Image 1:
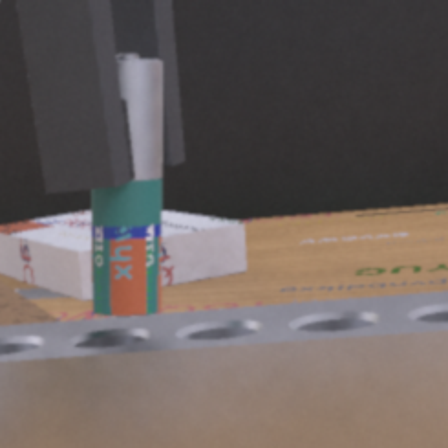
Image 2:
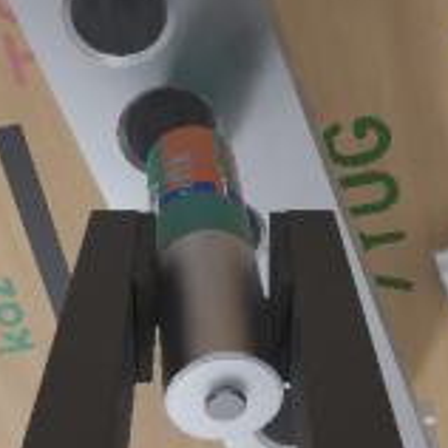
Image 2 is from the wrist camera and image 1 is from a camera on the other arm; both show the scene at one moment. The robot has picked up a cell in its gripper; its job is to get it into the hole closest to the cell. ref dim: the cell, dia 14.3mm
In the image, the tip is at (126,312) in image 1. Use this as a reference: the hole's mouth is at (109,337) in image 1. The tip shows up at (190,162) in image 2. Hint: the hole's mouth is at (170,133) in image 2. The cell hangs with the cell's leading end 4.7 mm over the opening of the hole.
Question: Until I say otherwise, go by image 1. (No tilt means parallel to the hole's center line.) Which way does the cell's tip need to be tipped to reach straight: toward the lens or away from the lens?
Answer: Away from the lens, by 2°.
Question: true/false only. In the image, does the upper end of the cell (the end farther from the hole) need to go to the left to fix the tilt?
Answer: true
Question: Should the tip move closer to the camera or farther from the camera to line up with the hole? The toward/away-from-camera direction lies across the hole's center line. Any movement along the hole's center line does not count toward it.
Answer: closer
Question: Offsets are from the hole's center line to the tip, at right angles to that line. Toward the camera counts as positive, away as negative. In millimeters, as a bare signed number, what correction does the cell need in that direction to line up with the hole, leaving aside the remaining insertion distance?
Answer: 1.5
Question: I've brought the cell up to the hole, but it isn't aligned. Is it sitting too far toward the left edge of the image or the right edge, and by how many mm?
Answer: The right edge, 4.0 mm
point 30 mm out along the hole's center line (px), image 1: (96,192)
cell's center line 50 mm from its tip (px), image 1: (126,61)
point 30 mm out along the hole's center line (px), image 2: (168,238)
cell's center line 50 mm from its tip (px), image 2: (224,399)
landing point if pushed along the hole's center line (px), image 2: (190,148)
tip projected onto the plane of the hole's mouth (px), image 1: (128,334)
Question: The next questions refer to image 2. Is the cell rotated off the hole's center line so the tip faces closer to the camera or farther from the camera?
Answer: closer
